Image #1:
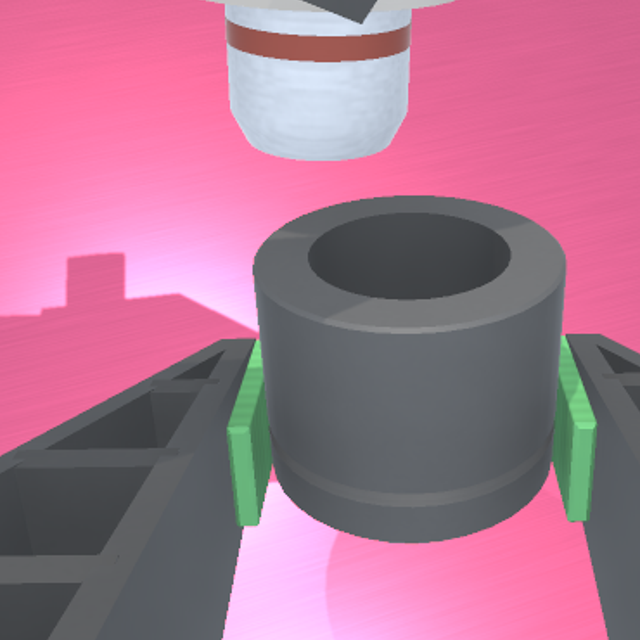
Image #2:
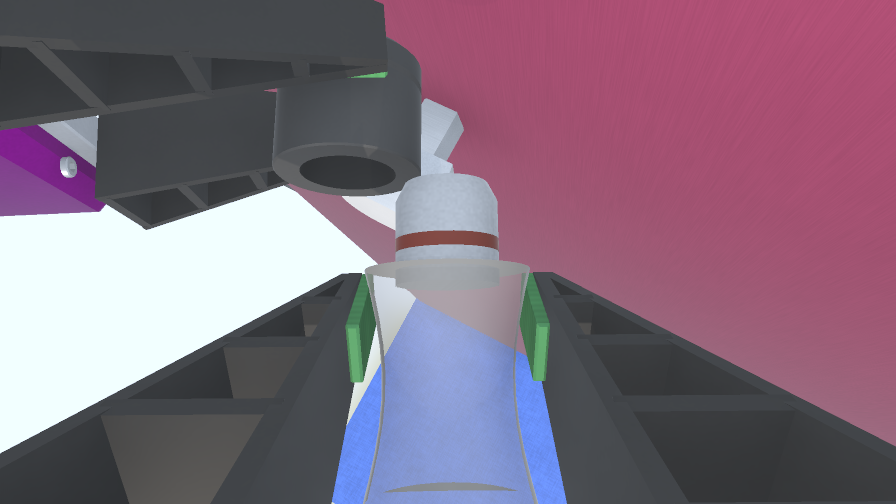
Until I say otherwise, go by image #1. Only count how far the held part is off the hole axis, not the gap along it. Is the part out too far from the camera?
Yes

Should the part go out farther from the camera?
No

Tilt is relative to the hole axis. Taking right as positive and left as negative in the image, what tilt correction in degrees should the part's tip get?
3°

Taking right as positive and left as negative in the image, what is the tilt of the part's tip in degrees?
-3°

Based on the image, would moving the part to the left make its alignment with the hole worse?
Yes
